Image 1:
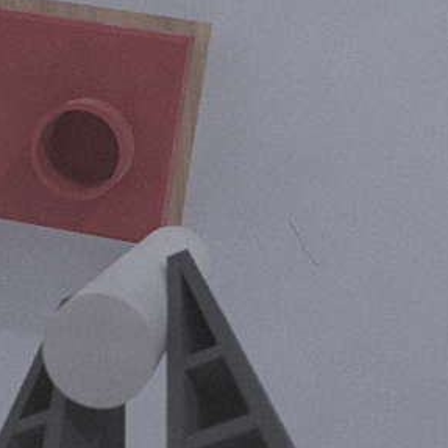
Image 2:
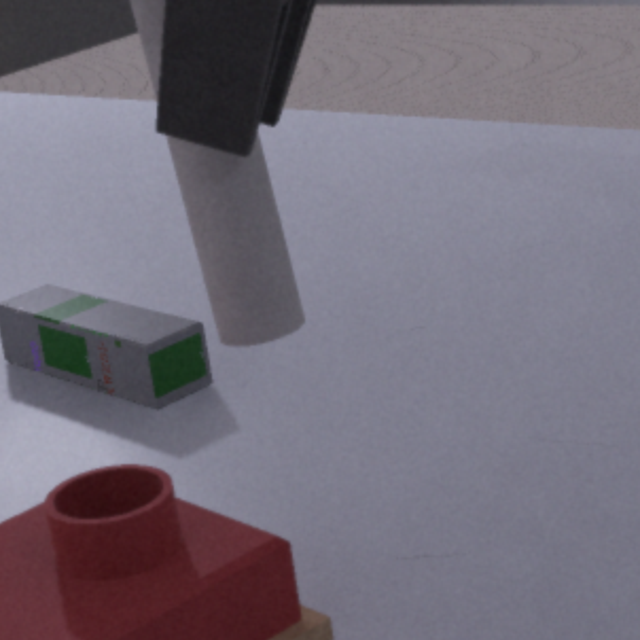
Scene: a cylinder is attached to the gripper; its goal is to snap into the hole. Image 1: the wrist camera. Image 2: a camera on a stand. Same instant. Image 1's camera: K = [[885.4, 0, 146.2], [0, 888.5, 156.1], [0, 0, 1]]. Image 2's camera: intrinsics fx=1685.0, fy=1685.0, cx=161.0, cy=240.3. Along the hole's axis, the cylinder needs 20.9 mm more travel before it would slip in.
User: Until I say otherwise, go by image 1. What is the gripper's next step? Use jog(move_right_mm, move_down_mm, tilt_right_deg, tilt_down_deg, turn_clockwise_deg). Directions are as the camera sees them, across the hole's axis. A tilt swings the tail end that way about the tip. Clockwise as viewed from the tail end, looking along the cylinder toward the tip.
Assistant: jog(-22.7, -16.7, 2, 6, 0)
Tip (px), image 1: [173, 263]
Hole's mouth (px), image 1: [77, 151]
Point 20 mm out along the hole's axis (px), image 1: [53, 168]
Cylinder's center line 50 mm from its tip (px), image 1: [115, 330]
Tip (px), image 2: [262, 329]
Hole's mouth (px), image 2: [108, 493]
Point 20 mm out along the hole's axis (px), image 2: [86, 374]
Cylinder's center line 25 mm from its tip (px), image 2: [223, 176]
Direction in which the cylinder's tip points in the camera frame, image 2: [0.25, 0.94, 0.23]
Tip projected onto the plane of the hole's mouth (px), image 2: [281, 452]
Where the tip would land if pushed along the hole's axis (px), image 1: [186, 235]
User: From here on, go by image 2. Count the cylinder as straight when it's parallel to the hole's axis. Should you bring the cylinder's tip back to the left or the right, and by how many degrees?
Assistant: The left, 5°
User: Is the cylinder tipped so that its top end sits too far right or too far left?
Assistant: left
